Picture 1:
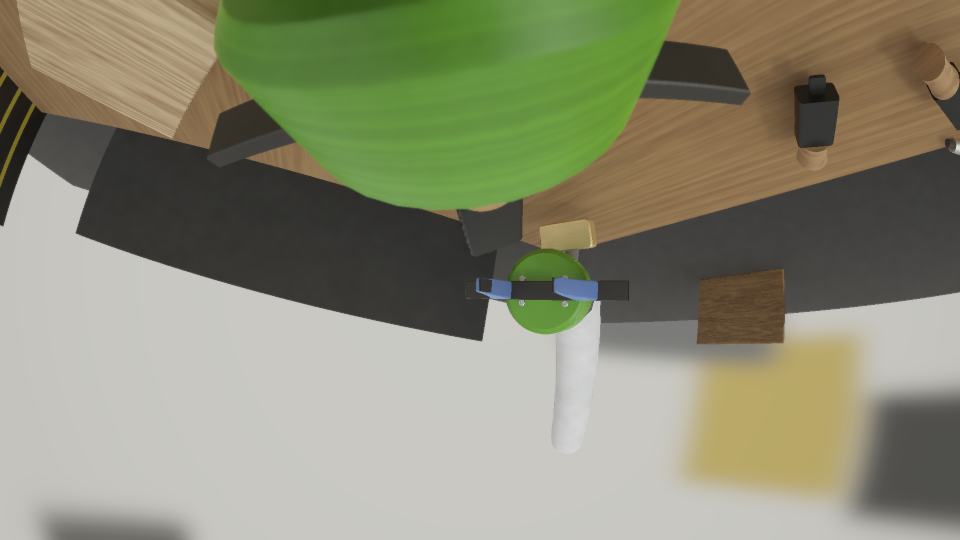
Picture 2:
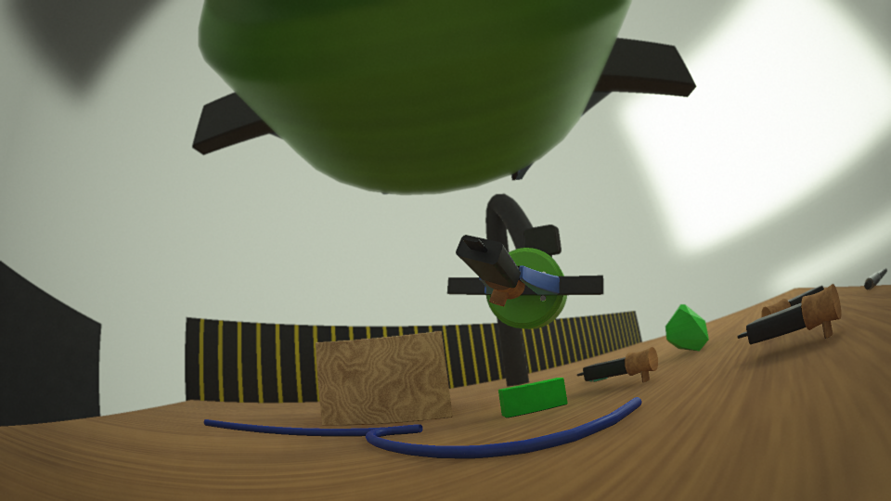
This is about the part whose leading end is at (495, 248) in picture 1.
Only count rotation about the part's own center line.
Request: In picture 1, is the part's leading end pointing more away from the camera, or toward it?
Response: Away

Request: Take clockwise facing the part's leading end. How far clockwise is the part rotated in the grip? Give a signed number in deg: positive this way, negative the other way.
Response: 15.5

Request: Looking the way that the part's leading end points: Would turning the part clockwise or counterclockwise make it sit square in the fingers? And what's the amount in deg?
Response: Clockwise, 15.5 degrees

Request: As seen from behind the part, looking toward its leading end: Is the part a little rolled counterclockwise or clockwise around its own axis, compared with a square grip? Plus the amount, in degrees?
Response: Counterclockwise, 15.5 degrees

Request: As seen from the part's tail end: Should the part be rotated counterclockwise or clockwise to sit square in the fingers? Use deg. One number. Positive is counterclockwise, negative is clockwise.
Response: -15.5
